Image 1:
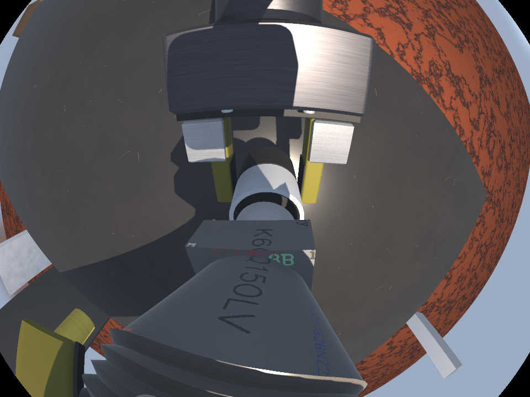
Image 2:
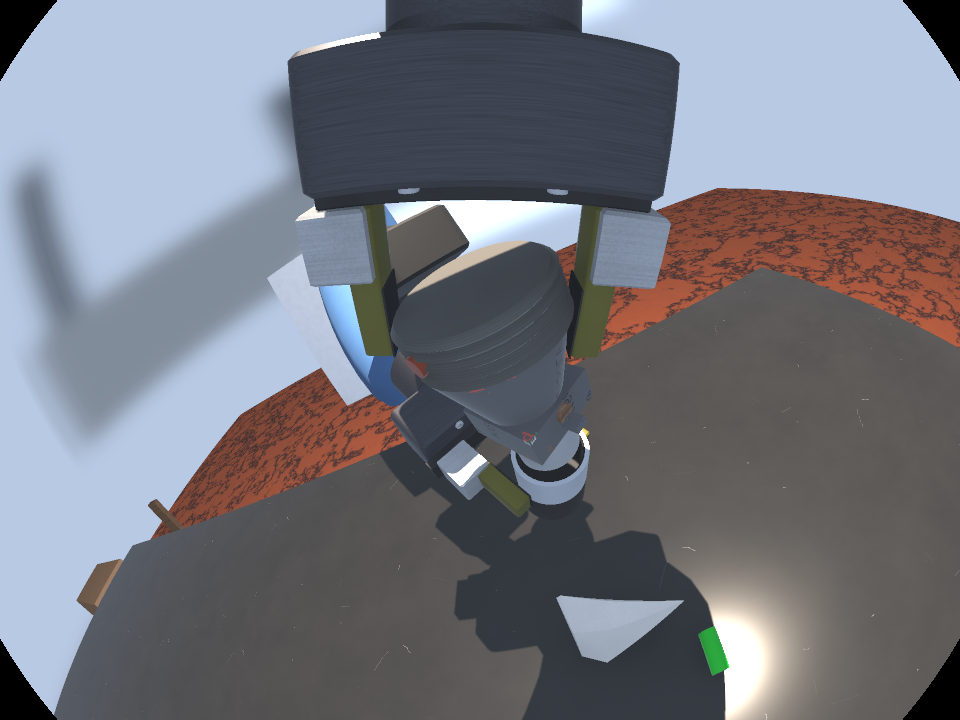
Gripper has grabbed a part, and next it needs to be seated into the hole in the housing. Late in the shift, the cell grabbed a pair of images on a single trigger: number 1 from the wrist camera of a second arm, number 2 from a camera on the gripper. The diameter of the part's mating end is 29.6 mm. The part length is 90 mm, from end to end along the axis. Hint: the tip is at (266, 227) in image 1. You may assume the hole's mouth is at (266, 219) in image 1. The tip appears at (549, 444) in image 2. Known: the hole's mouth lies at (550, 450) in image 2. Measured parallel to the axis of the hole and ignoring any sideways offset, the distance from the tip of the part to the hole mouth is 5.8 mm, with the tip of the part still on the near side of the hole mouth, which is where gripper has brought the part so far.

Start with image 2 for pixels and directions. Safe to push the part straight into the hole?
No. Swing the part's tail end 13° right and 5° closer to the camera, pivoting on its tip. Then slide it straight in.
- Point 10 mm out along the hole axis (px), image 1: (266, 233)
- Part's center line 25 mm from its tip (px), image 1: (258, 262)
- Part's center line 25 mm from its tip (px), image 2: (533, 412)
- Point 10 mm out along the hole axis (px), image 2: (549, 439)
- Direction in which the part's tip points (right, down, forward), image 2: [0.41, 0.71, 0.58]
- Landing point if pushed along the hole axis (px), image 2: (550, 450)
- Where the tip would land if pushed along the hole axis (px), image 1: (266, 219)
